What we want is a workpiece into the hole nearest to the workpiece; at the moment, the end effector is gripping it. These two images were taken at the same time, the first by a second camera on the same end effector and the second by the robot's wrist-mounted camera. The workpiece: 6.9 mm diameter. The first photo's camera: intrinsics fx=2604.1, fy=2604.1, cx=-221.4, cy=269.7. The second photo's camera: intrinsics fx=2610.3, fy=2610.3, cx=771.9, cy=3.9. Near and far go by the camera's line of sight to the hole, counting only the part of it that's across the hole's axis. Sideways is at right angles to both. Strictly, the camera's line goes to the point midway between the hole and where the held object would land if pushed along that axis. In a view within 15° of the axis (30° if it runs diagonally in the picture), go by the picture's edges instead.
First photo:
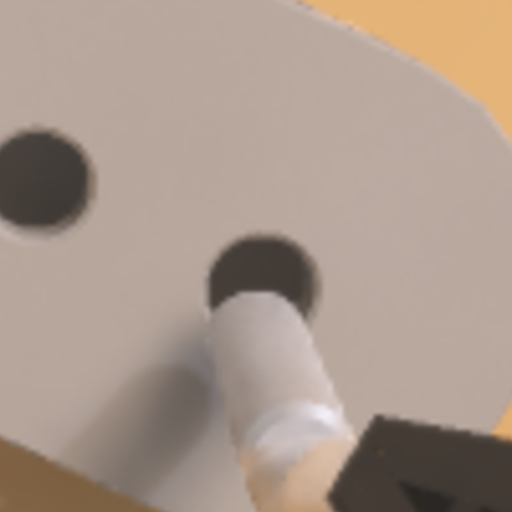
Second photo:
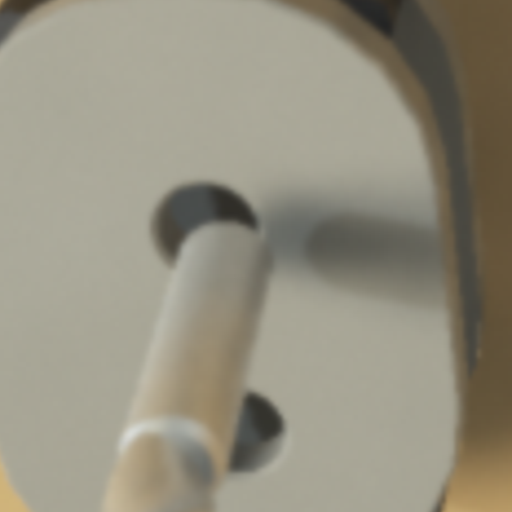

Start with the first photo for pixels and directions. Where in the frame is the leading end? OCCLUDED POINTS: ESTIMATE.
[255, 336]

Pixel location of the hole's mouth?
[261, 291]

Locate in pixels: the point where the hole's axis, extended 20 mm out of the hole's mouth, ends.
[299, 349]

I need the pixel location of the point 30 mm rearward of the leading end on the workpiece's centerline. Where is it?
[301, 464]

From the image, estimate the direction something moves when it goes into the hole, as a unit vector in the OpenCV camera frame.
[0.06, -0.18, 0.98]

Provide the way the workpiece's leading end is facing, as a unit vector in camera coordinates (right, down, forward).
[0.09, -0.23, 0.97]

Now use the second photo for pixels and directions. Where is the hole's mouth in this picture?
[207, 231]

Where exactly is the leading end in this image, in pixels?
[227, 259]

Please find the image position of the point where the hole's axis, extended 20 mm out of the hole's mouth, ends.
[153, 361]

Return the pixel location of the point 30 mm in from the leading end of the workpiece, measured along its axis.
[169, 473]

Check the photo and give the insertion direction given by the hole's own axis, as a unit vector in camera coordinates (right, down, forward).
[-0.01, -0.37, 0.93]

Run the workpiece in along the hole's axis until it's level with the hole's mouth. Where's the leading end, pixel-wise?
[239, 229]

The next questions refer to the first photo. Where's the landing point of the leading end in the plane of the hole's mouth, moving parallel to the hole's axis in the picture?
[246, 322]

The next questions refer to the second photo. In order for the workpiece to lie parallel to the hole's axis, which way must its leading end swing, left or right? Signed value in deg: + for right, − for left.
3

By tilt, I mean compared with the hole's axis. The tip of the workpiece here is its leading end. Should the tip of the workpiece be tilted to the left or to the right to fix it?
The tip should be tilted to the right.

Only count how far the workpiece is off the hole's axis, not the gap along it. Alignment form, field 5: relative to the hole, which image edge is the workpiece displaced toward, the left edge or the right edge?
Right edge

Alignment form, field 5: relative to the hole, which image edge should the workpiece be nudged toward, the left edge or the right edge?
Left edge

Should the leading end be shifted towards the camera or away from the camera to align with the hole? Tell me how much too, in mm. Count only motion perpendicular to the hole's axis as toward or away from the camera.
away, 1.2 mm

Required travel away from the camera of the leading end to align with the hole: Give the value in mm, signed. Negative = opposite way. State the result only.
1.2

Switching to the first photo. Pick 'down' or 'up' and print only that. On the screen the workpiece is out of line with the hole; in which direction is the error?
down

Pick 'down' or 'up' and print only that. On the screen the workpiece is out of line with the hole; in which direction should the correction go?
up
